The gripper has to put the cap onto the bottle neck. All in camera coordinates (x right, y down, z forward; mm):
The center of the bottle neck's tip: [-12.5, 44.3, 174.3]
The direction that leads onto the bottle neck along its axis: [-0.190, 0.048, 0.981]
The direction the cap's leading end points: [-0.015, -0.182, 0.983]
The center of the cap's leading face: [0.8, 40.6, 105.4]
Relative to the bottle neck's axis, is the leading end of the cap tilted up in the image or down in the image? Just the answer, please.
up
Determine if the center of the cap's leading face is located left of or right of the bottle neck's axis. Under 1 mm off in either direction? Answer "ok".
ok
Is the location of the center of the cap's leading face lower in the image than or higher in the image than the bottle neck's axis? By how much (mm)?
higher, 0.3 mm
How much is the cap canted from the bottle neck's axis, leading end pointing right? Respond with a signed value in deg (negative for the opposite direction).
+10
